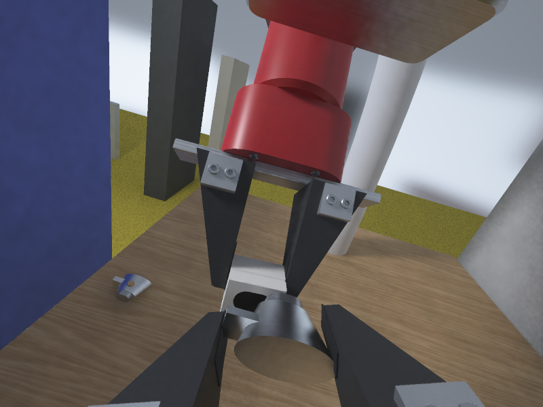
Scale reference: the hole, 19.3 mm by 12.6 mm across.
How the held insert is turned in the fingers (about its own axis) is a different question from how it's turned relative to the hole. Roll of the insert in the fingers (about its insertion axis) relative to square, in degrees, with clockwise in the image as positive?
21°
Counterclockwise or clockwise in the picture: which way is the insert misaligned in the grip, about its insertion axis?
clockwise
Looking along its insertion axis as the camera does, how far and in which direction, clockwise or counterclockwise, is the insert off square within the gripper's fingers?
It's 21° clockwise off square in the fingers.
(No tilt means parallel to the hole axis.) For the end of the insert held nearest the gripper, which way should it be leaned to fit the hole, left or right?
right
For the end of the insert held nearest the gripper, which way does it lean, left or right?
left
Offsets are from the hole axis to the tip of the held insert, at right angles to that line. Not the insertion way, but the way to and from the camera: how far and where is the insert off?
1 mm too close to the camera
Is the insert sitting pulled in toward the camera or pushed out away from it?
Pulled in toward the camera, 1 mm.
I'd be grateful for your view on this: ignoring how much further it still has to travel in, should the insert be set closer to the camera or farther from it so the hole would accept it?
farther
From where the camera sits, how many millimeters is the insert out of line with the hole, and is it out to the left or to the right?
15 mm, to the right
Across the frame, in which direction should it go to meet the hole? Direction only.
left
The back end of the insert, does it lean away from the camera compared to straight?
No
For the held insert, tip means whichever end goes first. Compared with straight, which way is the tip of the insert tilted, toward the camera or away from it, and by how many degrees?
Away from the camera, 3°
